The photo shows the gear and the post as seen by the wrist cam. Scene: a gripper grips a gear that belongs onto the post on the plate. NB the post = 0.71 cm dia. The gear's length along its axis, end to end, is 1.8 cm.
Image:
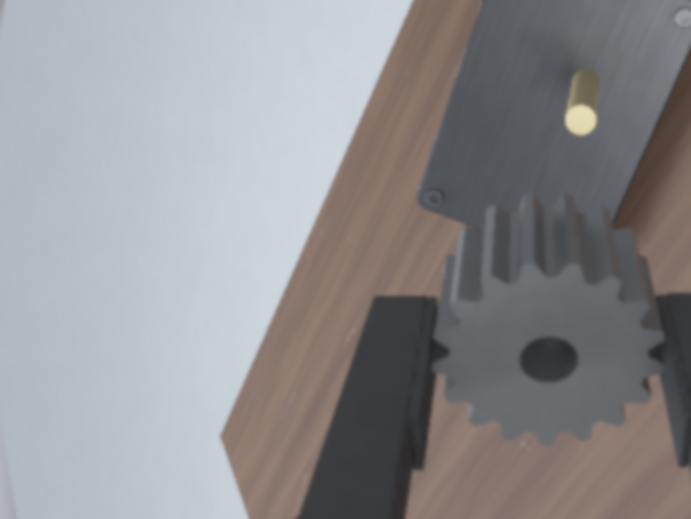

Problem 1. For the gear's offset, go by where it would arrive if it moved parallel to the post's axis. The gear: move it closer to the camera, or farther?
Closer

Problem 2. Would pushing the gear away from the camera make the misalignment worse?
Yes

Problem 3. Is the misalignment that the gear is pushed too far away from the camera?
Yes

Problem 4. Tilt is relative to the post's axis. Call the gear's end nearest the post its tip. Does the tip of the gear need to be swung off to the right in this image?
Yes.

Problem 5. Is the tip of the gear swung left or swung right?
It's swung left.

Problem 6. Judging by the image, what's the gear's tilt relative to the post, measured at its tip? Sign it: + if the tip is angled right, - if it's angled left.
-6°

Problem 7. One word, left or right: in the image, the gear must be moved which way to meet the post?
right

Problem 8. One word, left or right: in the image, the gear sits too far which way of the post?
left

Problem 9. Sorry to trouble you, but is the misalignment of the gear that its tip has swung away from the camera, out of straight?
No

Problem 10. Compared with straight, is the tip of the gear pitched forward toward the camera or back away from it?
The tip is pitched forward toward the camera.
